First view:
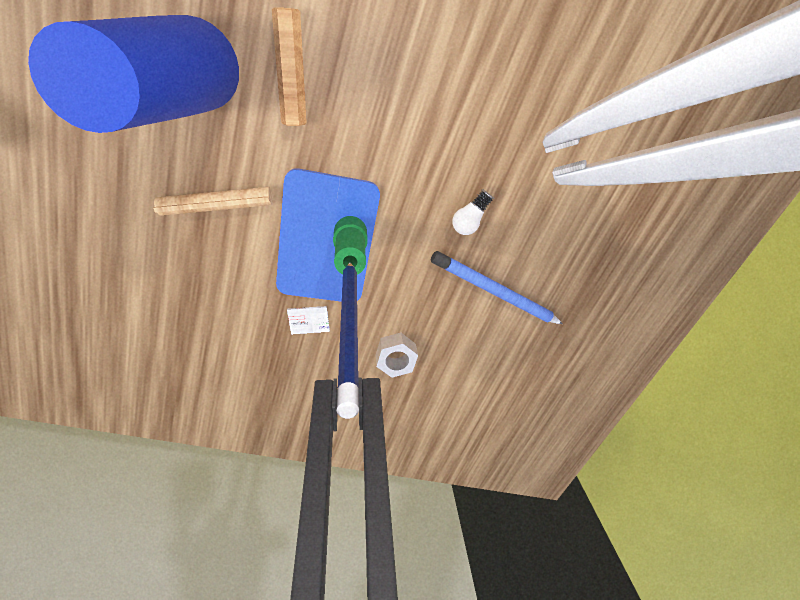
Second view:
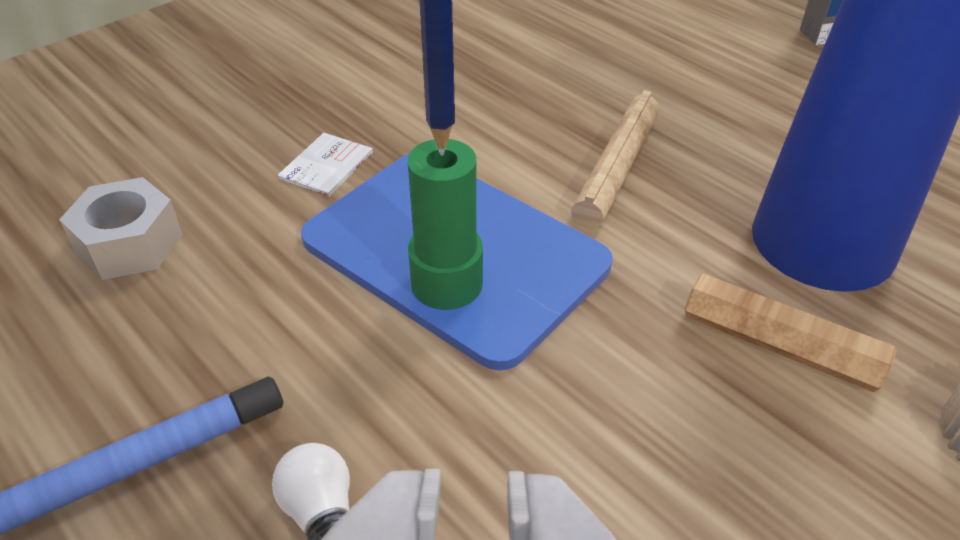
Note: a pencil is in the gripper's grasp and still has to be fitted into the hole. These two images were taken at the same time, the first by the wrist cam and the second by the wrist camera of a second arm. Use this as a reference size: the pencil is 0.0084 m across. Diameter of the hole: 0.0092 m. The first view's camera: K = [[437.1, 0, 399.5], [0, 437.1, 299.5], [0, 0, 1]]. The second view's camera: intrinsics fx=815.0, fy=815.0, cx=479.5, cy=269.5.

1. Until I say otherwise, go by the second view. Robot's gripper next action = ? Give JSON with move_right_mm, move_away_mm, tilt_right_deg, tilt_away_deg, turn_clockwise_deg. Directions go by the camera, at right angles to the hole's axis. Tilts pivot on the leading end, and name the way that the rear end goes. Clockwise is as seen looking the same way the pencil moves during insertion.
{"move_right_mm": 0.0, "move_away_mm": -0.1, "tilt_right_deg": 0, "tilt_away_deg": 0, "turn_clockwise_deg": 0}
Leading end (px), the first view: [350, 263]
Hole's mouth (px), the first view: [350, 262]
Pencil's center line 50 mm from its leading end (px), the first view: [349, 303]
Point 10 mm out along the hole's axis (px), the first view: [350, 269]
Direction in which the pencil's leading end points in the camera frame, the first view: [-0.09, -0.50, 0.86]
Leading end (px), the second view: [441, 154]
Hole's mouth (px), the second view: [441, 158]
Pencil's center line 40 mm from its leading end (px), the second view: [436, 28]
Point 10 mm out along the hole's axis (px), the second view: [440, 130]
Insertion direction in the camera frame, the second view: [0.00, 0.71, 0.71]
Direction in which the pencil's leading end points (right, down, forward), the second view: [0.00, 0.71, 0.71]
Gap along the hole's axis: 1.5 mm
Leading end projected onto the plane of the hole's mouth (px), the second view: [442, 158]
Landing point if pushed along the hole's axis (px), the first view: [350, 262]
